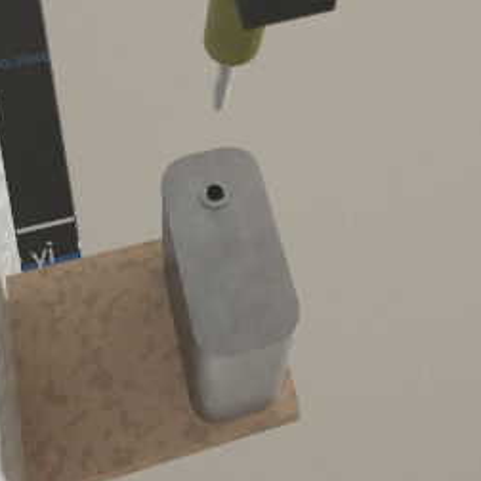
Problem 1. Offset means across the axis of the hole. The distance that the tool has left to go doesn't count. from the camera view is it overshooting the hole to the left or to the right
to the left

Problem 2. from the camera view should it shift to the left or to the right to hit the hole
to the right

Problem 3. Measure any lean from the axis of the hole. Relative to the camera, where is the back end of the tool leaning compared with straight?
Toward the camera

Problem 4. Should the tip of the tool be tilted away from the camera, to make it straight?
No

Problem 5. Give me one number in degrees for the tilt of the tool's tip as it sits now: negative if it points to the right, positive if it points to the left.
+3°

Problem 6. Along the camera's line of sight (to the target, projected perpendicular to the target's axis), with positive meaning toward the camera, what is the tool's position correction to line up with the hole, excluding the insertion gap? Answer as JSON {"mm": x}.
{"mm": -0.9}

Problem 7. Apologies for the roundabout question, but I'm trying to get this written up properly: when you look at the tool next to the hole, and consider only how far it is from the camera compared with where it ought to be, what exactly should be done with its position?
Move it farther from the camera
